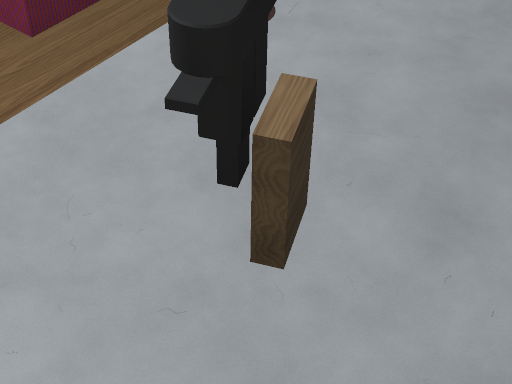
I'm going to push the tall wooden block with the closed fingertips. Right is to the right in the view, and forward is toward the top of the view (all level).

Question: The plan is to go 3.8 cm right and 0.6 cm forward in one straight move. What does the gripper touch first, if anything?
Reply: The tall wooden block
